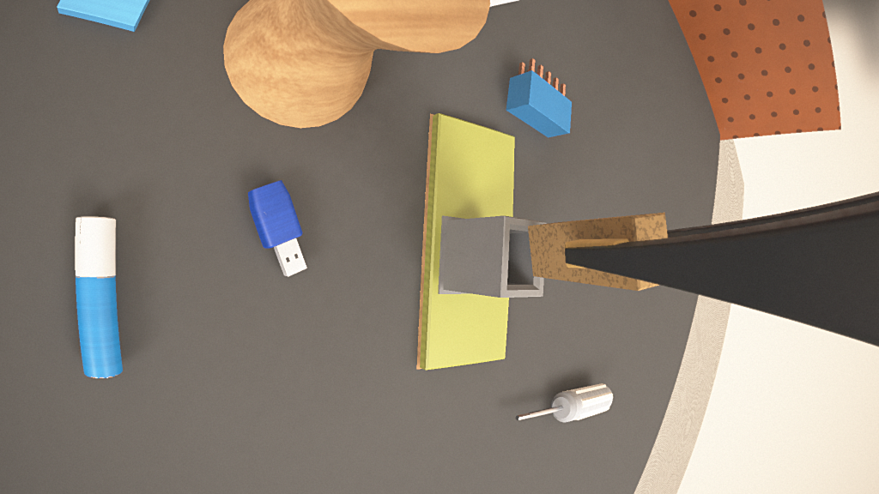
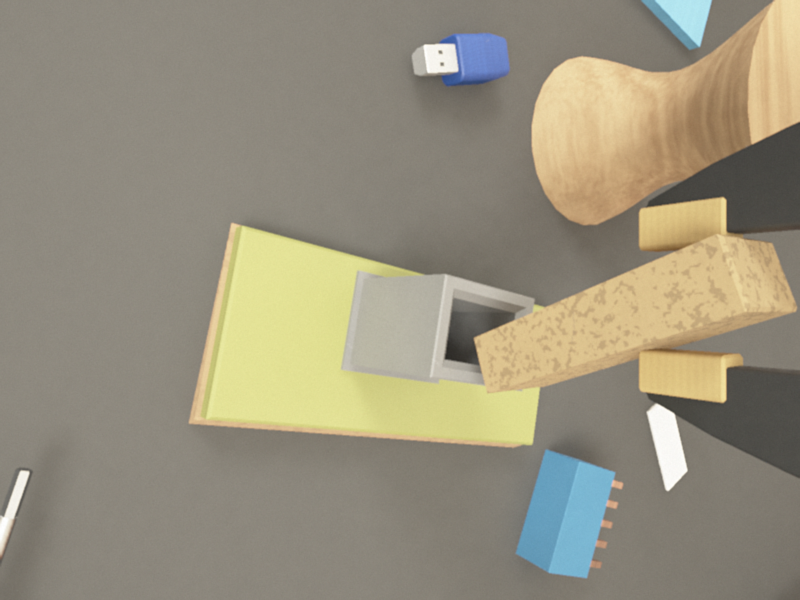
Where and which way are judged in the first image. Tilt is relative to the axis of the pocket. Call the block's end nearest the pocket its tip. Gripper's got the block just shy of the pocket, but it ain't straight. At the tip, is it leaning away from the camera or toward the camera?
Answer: Away

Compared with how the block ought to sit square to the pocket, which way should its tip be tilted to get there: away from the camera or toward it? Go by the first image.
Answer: Toward it

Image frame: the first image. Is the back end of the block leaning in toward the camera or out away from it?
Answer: toward

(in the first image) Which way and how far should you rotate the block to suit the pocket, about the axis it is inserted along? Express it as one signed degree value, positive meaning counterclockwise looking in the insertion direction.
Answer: -11°

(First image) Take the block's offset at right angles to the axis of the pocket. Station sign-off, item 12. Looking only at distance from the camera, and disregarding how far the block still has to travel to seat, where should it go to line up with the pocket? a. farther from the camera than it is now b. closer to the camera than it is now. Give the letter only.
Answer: b

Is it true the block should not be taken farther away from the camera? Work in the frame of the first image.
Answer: Yes

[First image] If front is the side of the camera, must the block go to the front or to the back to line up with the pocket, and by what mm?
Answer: To the front, 6.3 mm.

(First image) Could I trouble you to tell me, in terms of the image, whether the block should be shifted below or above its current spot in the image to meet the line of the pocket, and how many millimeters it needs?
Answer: Below, 3.8 mm

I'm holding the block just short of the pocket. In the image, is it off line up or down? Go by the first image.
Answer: up
